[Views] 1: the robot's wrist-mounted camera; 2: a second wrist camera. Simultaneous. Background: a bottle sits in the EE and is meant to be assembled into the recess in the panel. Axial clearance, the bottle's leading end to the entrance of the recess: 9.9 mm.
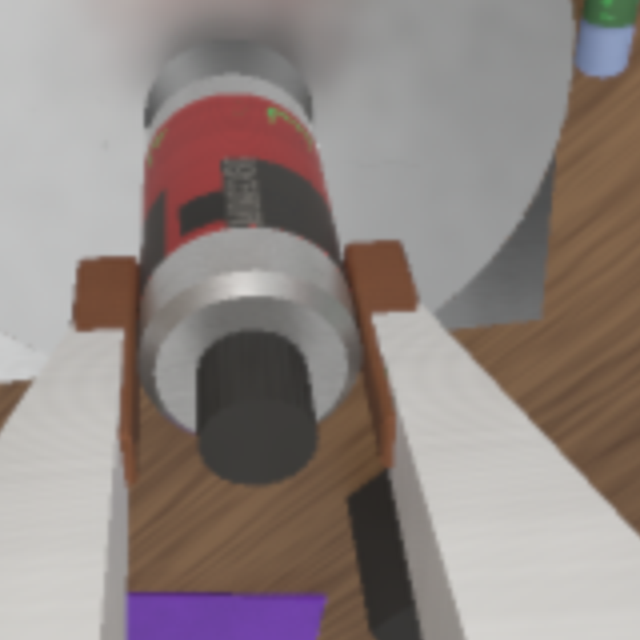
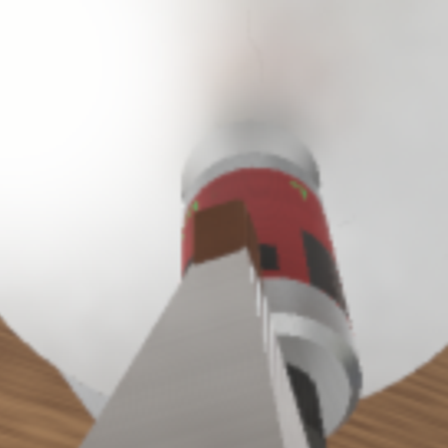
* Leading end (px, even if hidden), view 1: (230, 149)
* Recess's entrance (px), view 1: (229, 120)
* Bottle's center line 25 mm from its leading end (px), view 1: (238, 234)
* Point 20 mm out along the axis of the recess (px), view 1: (235, 181)
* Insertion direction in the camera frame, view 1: [-0.08, -0.63, 0.77]
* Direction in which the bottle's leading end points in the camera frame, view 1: [-0.08, -0.63, 0.77]
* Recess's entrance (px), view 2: (250, 188)
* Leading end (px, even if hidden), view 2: (253, 213)
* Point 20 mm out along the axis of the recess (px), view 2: (255, 238)
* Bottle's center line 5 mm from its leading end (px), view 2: (254, 226)
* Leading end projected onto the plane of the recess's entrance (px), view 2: (251, 189)
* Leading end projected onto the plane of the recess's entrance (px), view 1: (227, 120)
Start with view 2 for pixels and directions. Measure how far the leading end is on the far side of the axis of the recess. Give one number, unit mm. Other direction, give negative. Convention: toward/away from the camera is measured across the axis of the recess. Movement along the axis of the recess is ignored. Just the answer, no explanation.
+0.3
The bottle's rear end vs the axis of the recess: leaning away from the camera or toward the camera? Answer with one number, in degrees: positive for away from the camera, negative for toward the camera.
0
